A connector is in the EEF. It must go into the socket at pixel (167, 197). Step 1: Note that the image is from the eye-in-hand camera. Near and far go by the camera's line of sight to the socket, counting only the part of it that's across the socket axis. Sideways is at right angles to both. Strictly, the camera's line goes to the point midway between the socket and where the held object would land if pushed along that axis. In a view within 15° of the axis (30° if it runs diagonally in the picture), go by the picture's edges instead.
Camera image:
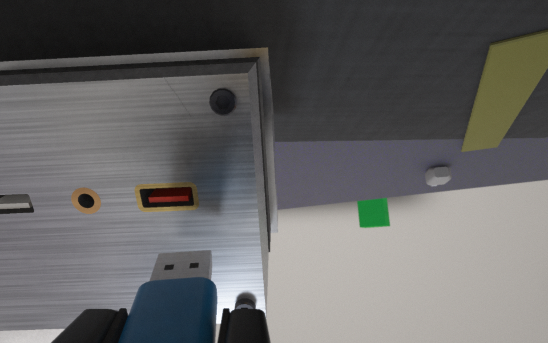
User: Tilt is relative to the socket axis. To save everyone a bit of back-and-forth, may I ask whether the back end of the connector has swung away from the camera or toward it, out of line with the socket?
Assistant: Toward

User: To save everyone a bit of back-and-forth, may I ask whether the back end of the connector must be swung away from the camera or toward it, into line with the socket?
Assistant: Away

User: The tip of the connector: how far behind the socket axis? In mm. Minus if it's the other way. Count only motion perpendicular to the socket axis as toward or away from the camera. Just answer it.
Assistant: 9

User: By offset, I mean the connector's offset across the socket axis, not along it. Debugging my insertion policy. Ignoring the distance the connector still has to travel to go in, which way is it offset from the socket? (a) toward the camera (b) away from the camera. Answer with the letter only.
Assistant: b

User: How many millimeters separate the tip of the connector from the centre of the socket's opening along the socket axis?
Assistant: 7 mm

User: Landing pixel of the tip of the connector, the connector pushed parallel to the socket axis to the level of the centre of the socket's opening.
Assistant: (192, 242)

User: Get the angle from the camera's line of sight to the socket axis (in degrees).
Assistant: 31 deg

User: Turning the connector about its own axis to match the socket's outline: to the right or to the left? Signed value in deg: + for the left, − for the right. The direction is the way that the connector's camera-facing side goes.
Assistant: 3

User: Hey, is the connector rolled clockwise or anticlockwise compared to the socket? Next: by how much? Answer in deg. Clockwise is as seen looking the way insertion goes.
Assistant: clockwise, 3 deg

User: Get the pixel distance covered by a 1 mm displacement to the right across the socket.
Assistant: 4.3

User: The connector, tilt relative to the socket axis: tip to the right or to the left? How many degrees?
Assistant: left, 6 deg

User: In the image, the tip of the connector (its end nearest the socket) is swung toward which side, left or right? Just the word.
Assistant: left

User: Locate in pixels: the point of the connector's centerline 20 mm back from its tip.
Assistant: (172, 326)

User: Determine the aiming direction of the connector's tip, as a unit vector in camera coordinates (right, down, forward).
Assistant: [-0.12, -0.36, 0.93]

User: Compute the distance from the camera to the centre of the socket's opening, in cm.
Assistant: 8.6 cm

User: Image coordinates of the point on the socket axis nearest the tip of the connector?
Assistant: (157, 211)

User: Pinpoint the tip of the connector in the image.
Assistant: (185, 259)
